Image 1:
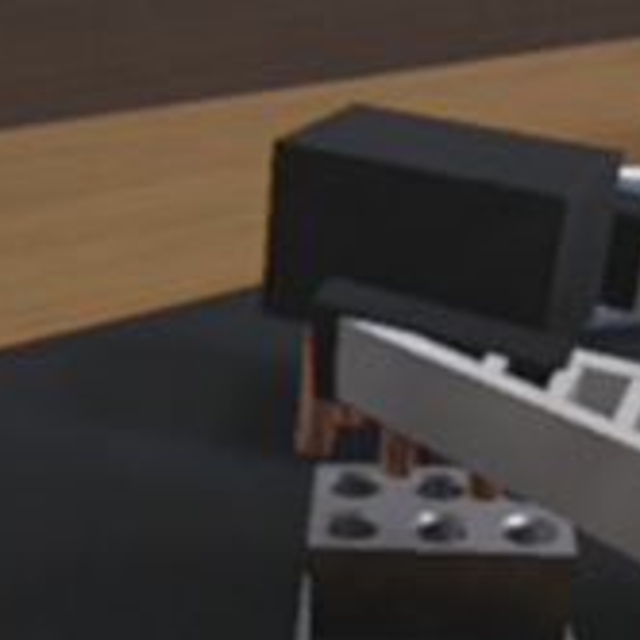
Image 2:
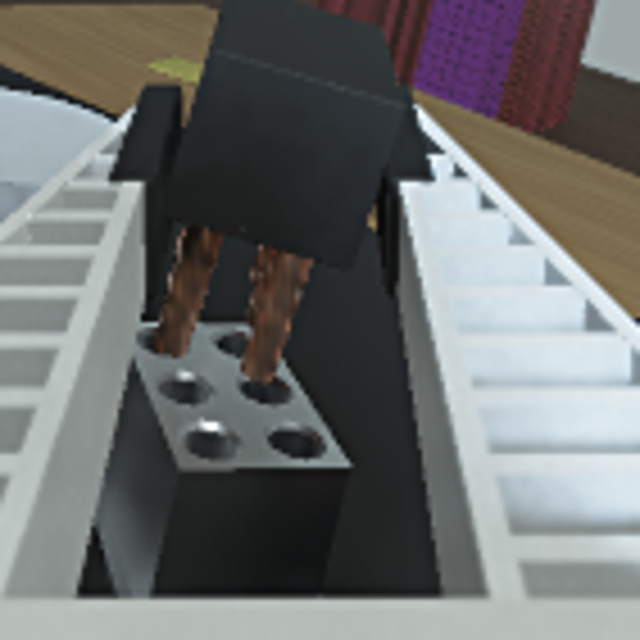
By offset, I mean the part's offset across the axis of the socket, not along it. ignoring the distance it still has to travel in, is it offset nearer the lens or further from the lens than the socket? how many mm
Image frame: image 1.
nearer the lens, 1.7 mm
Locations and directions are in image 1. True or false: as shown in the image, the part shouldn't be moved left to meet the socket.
True
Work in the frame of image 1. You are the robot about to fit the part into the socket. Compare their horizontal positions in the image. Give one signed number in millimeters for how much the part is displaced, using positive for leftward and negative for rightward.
+4.2 mm
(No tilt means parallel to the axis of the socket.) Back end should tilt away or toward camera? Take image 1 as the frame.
toward
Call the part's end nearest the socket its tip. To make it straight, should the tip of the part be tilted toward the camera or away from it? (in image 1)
The tip should be tilted 2° away from the camera.
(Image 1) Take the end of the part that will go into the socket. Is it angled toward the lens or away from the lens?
Toward the lens
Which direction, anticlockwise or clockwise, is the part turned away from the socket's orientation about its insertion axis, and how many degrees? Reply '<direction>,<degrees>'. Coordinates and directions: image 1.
clockwise,21
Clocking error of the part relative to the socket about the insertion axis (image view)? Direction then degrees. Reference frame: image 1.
CW 21 deg
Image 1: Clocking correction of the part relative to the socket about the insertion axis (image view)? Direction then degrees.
CCW 21 deg
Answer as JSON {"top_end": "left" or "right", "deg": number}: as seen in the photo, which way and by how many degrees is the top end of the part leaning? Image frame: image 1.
{"top_end": "right", "deg": 5}
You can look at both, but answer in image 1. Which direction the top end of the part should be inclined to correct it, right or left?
It should be inclined to the left.
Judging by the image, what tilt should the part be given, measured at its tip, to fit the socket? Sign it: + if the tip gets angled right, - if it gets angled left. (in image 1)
5°
